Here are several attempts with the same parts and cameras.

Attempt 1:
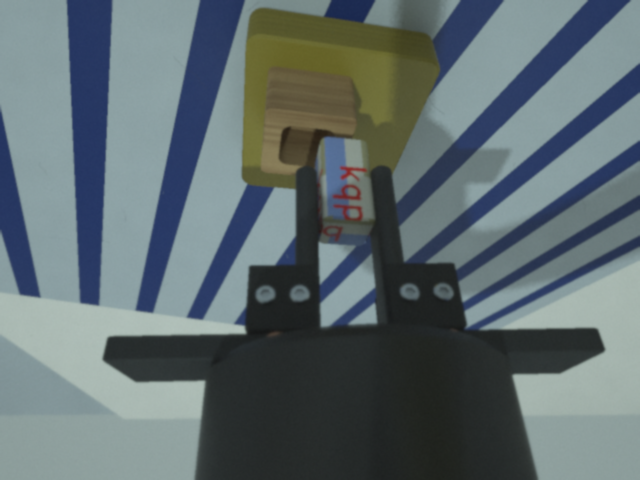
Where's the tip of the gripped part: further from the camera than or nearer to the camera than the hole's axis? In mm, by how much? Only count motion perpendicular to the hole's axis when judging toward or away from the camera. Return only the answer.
Further, 0.8 mm
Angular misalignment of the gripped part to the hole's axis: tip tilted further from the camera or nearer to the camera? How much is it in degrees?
Nearer, 2.6°
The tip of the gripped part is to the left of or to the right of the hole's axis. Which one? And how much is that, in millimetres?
Right, 11.0 mm
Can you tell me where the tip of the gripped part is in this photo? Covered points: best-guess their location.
(340, 153)
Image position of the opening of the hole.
(306, 148)
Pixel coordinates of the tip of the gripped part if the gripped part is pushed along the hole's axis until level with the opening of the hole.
(340, 148)
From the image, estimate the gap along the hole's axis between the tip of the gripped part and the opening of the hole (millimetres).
2.4 mm

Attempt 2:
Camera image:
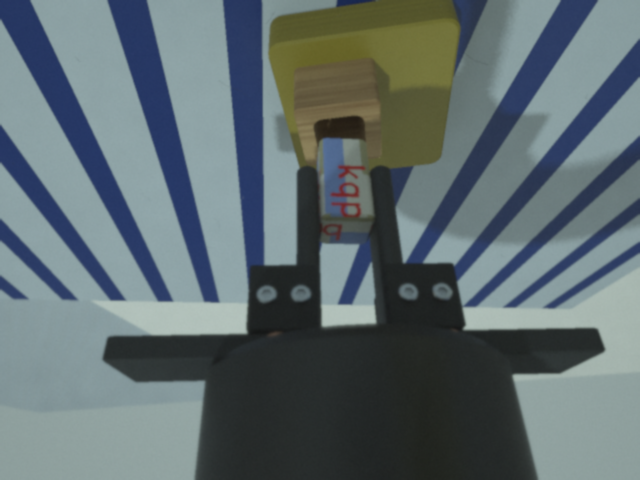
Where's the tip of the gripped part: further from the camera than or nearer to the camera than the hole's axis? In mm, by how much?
Nearer, 3.6 mm
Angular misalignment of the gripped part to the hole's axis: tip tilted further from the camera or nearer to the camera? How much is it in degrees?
Further, 2.8°
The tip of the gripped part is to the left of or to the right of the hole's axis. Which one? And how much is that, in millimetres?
Left, 0.3 mm
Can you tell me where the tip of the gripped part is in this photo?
(340, 154)
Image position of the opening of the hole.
(340, 136)
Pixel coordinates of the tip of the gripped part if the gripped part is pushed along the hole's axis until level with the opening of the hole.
(339, 128)
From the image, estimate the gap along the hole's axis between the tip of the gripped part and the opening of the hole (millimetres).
11.7 mm

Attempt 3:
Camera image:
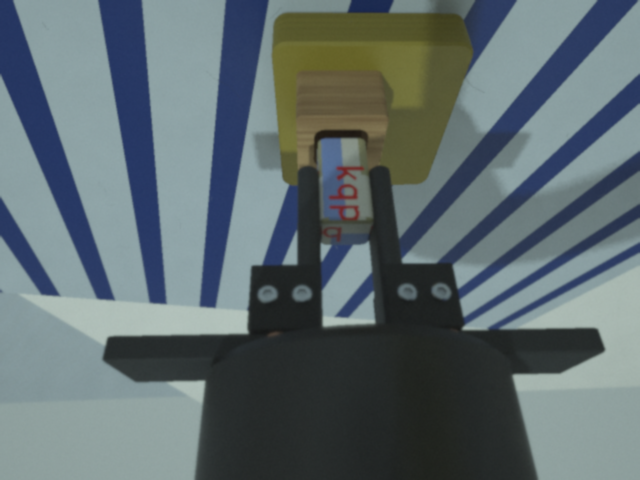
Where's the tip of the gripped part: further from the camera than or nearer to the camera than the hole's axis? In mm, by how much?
0.0 mm
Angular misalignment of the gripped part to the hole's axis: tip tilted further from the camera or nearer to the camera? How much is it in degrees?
0.0°
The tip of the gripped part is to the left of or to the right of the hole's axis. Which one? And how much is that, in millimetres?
0.0 mm
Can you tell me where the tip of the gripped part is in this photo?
(340, 153)
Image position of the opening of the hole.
(340, 148)
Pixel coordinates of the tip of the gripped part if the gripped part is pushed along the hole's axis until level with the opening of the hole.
(340, 148)
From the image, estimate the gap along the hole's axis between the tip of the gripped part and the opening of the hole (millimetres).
2.0 mm

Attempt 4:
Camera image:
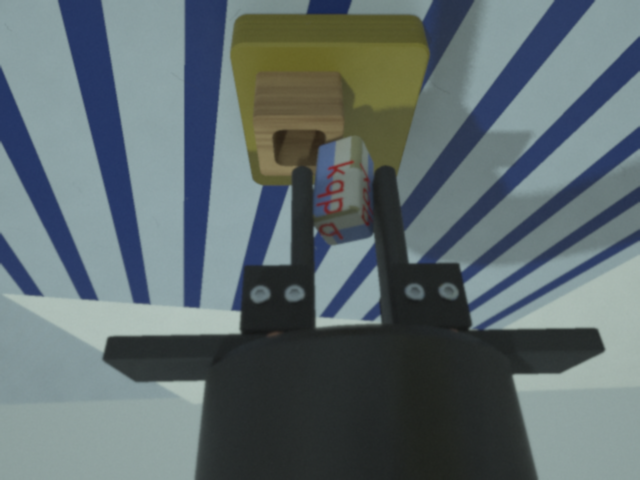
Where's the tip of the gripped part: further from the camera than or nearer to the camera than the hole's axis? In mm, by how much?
Further, 0.8 mm
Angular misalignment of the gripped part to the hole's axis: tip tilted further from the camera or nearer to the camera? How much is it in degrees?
Further, 6.8°
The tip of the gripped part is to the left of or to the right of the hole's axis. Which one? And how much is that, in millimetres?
Right, 15.2 mm
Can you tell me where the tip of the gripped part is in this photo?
(346, 156)
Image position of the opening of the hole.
(299, 148)
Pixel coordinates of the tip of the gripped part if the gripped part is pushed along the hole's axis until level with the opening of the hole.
(345, 148)
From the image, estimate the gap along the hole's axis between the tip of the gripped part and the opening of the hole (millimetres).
3.4 mm

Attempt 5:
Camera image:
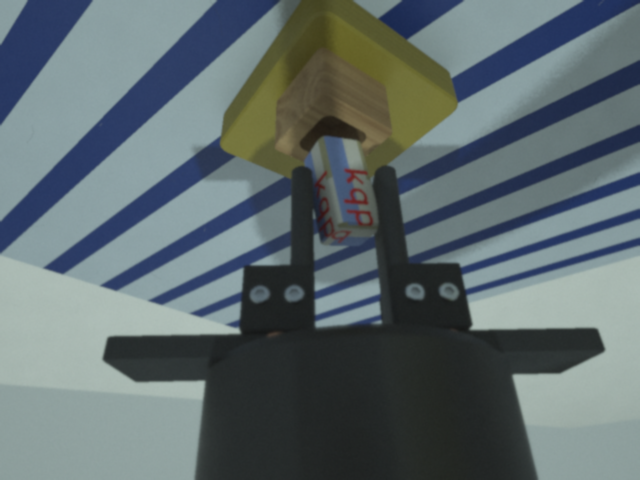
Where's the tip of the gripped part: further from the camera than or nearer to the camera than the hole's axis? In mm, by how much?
Further, 2.0 mm
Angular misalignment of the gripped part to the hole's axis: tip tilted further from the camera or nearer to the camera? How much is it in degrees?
Nearer, 7.7°
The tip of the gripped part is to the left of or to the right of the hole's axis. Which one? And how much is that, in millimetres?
Left, 0.4 mm
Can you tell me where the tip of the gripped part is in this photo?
(331, 151)
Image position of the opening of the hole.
(332, 140)
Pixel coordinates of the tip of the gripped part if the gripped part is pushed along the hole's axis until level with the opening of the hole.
(331, 145)
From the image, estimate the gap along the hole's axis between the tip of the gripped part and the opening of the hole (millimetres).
2.6 mm

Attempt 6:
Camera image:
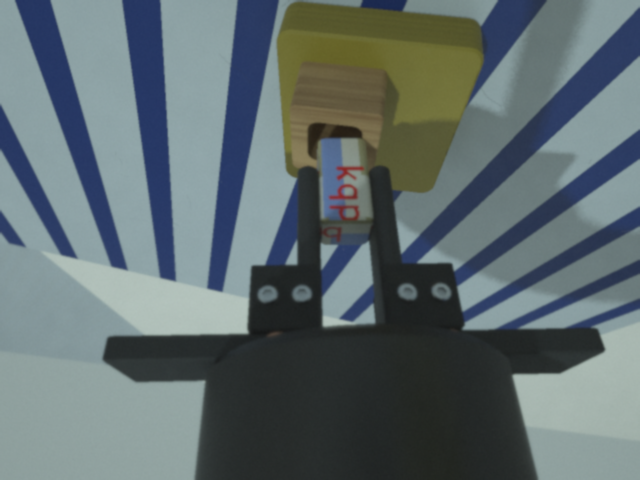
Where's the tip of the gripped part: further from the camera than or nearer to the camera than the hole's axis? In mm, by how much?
Further, 2.4 mm
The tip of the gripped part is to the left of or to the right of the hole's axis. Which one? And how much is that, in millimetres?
Right, 2.5 mm
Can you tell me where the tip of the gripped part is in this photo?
(340, 153)
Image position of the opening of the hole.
(334, 144)
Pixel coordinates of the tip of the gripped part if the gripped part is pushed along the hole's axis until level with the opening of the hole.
(341, 150)
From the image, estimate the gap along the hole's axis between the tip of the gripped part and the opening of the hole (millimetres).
1.2 mm

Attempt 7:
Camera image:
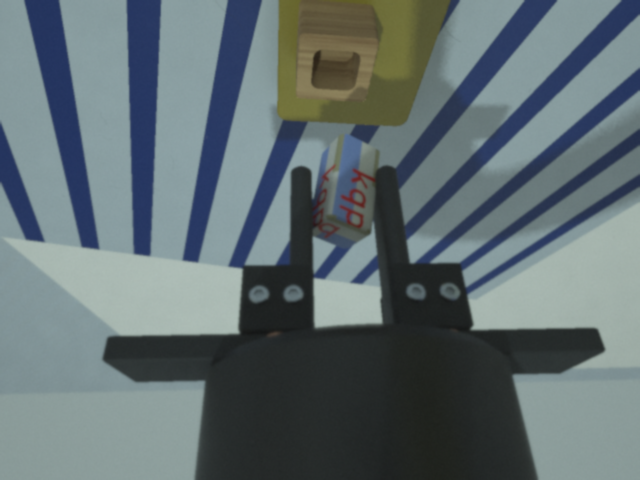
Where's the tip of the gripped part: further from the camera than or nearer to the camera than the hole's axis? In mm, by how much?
Nearer, 0.1 mm
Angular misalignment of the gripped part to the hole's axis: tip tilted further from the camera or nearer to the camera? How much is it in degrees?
Nearer, 1.6°
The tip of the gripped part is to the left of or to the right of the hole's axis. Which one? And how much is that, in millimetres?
Right, 3.2 mm
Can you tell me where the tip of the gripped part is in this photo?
(350, 152)
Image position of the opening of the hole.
(335, 71)
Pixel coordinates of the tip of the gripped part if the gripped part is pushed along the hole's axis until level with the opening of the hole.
(343, 69)
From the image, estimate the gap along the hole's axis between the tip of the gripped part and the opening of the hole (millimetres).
40.7 mm

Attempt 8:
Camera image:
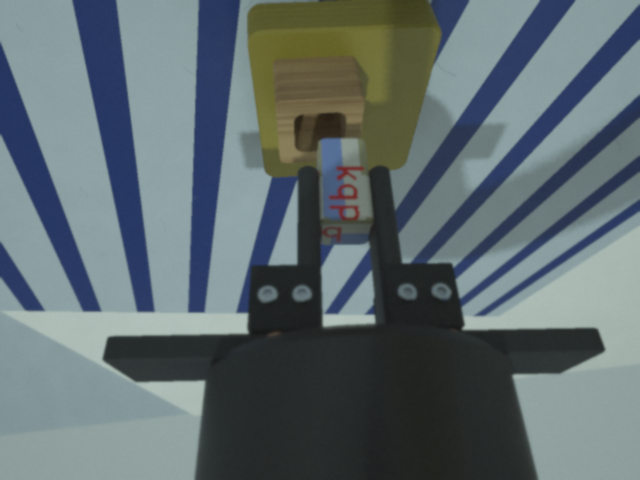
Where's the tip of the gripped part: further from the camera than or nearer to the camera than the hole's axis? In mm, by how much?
Further, 0.9 mm
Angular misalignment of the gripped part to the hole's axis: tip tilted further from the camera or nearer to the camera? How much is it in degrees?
Nearer, 0.5°
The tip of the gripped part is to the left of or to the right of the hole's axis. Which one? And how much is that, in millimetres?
Right, 5.7 mm
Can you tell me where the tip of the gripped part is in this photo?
(340, 153)
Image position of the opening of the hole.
(320, 133)
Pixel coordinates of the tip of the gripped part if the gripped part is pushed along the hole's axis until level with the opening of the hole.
(337, 132)
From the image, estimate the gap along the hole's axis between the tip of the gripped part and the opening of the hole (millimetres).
9.6 mm
